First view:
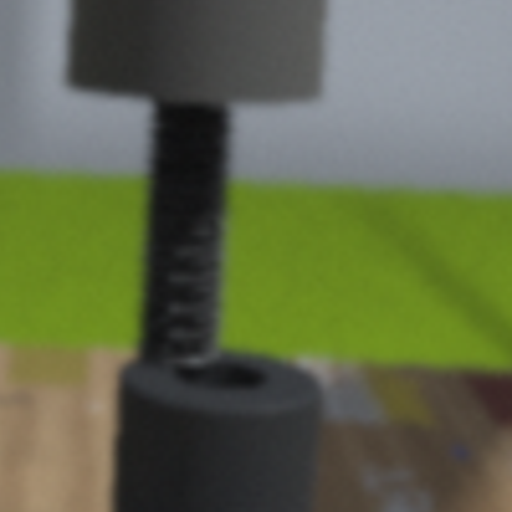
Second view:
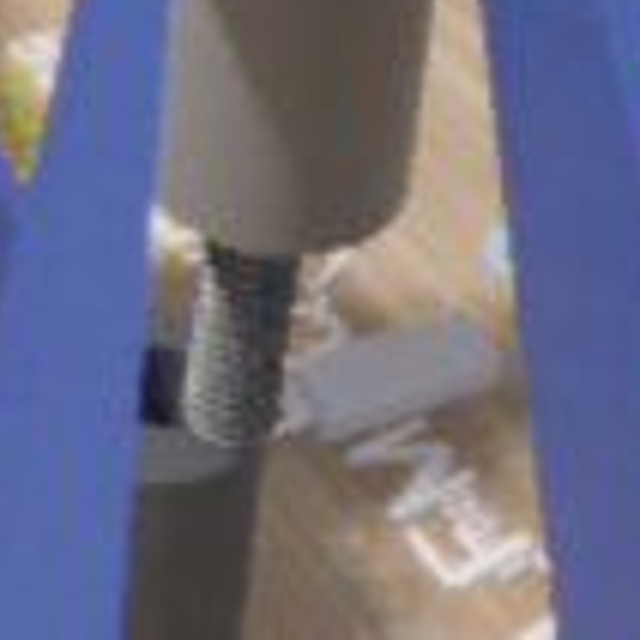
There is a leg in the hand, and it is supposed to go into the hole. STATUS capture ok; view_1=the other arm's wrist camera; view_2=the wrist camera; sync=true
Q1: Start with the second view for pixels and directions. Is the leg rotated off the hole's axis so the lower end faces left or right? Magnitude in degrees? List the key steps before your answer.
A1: Lower end at (230, 410)
30 mm back along its center line: (278, 81)
If it were straight, that would be at (270, 75)
The difference has a component of 8.4 px right
At about 12.91 px/mm, that's 8.4 / 12.91 = 0.7 mm
Its back end leans asin(0.7 / 30) = 1° that way, so its lower end points left
Answer: 1 degree left
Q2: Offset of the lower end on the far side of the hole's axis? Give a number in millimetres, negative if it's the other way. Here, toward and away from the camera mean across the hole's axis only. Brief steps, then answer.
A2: The second view: lower end at (230, 410), hole at (160, 385)
The first view: lower end at (177, 355), hole at (220, 375)
Let g be the gap along the axis, d the offset away from the second view's camera, and s the offset to the right in the second view
s ≈ 5.8 mm
In the second view it looks -1.0 mm out along the axis: 0.74 g + 0.67 d - 0.01 s = -1.0
In the first view it looks 1.6 mm out along the axis: 0.96 g - 0.24 d + 0.16 s = 1.6
Solving: g = 0.3 mm, d = -1.7 mm
Answer: -1.7
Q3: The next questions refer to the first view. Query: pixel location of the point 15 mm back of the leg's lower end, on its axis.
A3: (187, 191)
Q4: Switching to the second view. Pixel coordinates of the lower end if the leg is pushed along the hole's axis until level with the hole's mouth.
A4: (229, 413)
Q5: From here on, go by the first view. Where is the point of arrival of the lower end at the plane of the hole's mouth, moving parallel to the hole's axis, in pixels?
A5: (177, 357)
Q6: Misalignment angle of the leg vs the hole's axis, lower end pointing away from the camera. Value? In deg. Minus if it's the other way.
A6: -2
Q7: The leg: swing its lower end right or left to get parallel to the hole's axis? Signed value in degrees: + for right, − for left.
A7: 0
